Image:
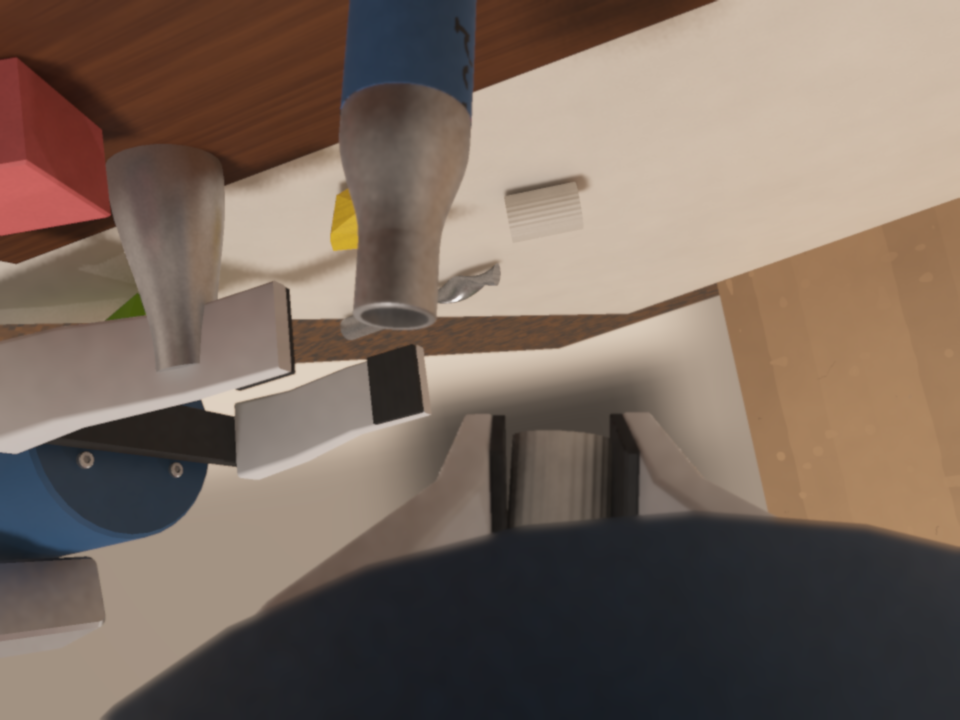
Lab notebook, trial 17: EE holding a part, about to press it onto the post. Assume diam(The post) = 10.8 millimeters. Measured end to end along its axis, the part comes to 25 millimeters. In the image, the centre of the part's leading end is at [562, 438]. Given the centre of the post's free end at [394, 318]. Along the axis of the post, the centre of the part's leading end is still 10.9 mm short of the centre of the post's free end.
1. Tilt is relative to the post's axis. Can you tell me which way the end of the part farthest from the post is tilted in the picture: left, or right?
Left

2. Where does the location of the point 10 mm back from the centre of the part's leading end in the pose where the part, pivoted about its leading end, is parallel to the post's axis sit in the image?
[562, 502]

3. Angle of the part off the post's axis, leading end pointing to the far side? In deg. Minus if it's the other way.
0

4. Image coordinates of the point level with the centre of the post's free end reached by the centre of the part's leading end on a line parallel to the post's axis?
[562, 372]

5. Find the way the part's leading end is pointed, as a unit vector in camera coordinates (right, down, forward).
[0.07, -0.97, 0.24]

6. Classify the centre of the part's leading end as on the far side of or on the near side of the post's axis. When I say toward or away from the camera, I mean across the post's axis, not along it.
Far side

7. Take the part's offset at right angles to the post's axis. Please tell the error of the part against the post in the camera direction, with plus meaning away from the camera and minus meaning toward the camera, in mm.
+27.6 mm

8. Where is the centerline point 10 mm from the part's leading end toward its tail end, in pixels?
[559, 502]

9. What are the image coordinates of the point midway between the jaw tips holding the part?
[557, 479]
